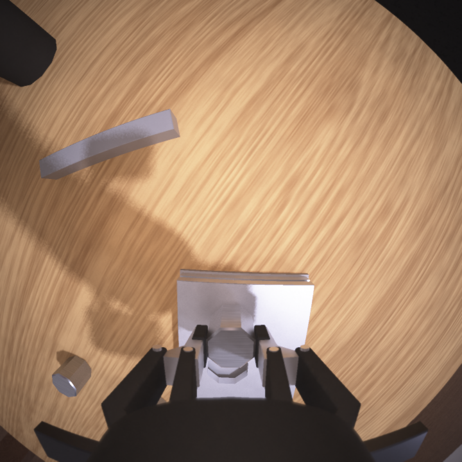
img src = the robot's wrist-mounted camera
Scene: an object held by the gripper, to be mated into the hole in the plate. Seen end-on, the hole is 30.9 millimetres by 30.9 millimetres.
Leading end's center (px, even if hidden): x=231, y=322
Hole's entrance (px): x=227, y=369
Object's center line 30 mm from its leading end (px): x=230, y=344
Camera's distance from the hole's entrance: 20.0 cm
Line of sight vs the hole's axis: 38°
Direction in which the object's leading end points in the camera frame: [0.02, -0.09, 1.00]
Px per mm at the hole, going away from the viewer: 1.0
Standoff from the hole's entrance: 0.5 mm
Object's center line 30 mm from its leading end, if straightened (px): x=231, y=345
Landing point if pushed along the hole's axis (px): x=231, y=322
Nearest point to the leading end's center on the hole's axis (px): x=227, y=369

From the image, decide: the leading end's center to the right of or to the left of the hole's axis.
Right

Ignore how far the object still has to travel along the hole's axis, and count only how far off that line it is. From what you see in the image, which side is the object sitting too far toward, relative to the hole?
The right

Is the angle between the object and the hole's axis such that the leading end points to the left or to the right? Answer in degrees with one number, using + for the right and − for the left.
+1

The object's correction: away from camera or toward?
Away from the camera.

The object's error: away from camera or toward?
Toward the camera.
